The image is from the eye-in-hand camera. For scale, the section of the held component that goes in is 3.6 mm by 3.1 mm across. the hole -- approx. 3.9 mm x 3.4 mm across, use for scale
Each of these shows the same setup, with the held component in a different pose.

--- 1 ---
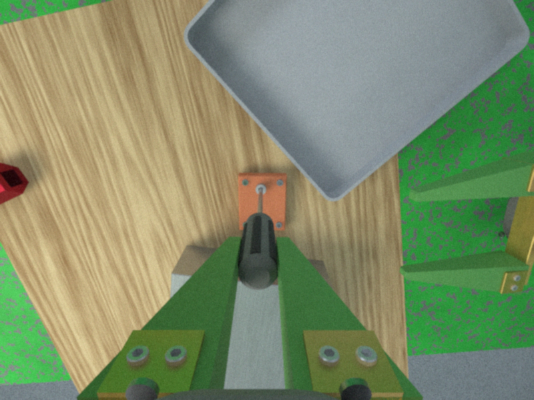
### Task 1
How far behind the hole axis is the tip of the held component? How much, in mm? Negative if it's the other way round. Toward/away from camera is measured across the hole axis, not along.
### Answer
0
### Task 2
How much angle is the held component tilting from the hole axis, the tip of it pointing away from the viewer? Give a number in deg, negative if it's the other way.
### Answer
0
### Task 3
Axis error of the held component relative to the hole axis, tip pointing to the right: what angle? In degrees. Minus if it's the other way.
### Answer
0
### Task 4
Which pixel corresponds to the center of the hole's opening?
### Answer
(260, 189)
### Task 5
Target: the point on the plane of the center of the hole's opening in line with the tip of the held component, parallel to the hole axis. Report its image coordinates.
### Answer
(260, 189)
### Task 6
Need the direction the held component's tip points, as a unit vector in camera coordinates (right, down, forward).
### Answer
[-0.01, -0.31, 0.95]

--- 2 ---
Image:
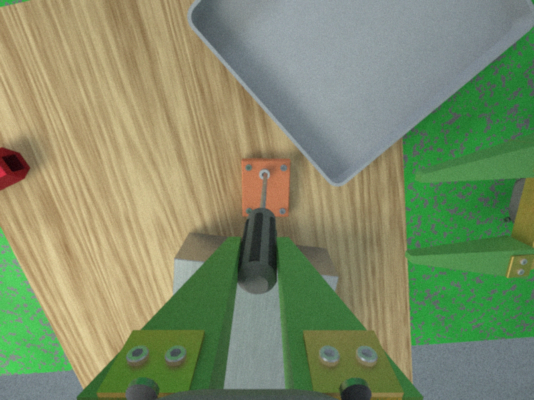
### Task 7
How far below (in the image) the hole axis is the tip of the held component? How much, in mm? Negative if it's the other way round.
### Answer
-1
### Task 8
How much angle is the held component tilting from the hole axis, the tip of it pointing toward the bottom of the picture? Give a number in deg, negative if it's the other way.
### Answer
-8
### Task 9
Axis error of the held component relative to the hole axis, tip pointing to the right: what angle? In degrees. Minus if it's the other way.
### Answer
+2
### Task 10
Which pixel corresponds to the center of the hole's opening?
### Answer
(264, 174)
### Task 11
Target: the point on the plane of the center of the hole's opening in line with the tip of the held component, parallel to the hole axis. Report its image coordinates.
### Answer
(265, 173)
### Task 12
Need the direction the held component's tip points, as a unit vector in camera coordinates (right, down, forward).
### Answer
[0.03, -0.44, 0.90]

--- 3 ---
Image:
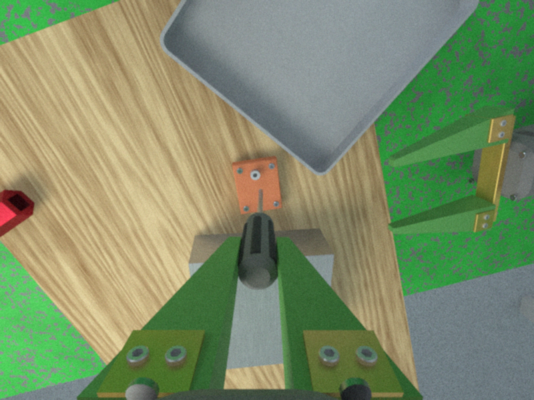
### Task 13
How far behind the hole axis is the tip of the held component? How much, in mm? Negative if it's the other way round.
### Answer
+4
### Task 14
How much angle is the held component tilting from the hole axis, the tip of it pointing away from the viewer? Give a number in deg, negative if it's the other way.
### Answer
+6
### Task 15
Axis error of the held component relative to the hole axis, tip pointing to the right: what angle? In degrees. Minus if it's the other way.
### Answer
+5
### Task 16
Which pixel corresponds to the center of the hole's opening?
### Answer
(255, 175)
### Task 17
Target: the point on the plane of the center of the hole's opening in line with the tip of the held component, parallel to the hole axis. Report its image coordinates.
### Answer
(258, 179)
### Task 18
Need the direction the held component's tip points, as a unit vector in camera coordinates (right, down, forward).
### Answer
[-0.01, -0.31, 0.95]

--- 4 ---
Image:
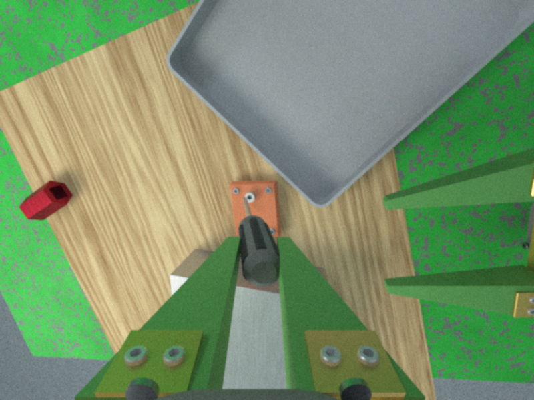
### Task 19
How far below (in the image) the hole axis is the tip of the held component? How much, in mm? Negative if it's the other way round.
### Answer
-2
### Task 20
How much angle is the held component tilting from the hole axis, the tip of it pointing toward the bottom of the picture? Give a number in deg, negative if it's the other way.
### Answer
+5
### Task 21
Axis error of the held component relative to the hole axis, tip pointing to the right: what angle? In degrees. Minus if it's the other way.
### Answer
-21
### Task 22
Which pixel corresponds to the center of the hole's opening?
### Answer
(249, 197)
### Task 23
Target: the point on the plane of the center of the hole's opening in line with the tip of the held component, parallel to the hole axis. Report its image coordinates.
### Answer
(248, 195)
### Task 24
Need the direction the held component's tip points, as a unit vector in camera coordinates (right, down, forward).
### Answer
[-0.13, -0.24, 0.96]
